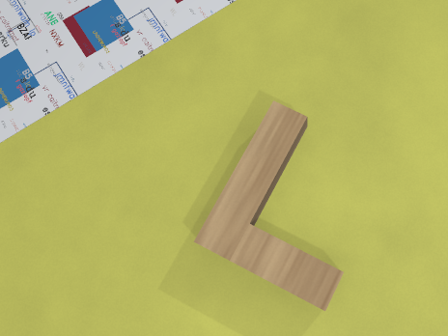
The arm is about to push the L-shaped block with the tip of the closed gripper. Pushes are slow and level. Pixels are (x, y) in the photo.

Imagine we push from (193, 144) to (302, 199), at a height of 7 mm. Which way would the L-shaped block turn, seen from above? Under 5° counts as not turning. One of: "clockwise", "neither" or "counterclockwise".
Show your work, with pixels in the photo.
In the photo, it goes mostly right.
The center of mass is at (266, 212).
The push's line passes above the center of mass.
Pushing right, above the center of mass, turns it clockwise.
Answer: clockwise
